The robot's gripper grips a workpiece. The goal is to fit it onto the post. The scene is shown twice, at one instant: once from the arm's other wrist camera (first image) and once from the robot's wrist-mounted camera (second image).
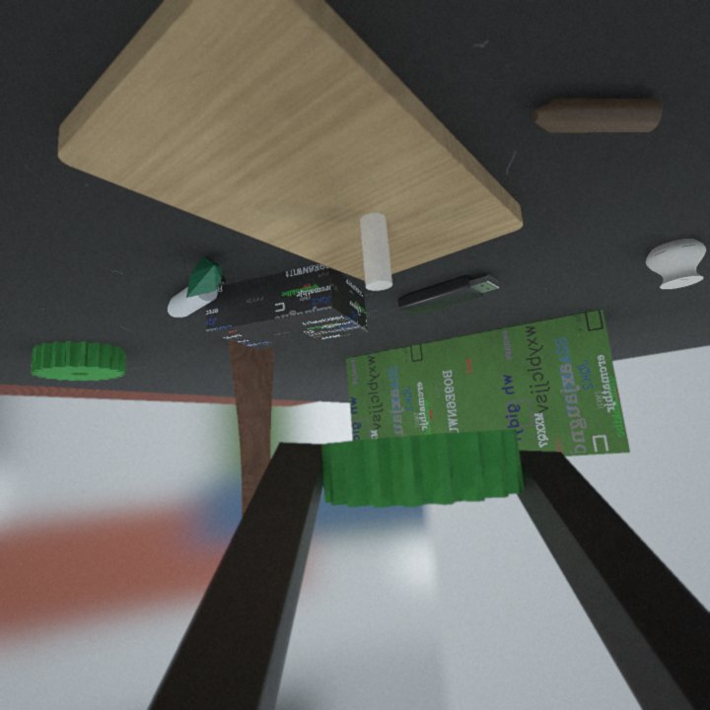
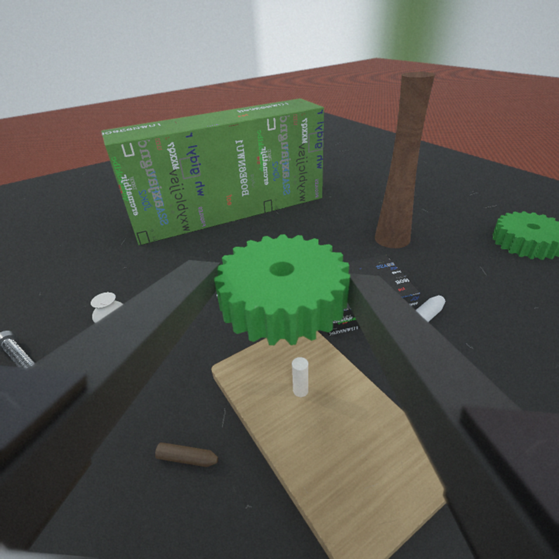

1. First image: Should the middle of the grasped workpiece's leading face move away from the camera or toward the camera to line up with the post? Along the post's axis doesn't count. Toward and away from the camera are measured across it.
Away

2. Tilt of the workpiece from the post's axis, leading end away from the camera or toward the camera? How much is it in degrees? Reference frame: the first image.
0 degrees

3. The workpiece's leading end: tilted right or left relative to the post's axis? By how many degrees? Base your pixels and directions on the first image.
1 degree right

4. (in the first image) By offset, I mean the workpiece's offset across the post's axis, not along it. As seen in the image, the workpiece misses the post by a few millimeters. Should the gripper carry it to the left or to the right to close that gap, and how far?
To the left, 6.3 mm
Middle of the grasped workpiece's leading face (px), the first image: (416,437)
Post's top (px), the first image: (379,285)
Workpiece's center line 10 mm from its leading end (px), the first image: (419,474)
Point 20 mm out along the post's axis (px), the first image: (385,350)
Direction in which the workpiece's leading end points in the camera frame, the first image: [-0.07, -0.98, 0.20]
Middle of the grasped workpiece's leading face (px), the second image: (283,298)
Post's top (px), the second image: (300,363)
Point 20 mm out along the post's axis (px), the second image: (299,335)
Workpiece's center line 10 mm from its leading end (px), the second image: (282,279)
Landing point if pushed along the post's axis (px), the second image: (287,369)
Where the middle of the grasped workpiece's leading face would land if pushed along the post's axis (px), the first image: (399,279)
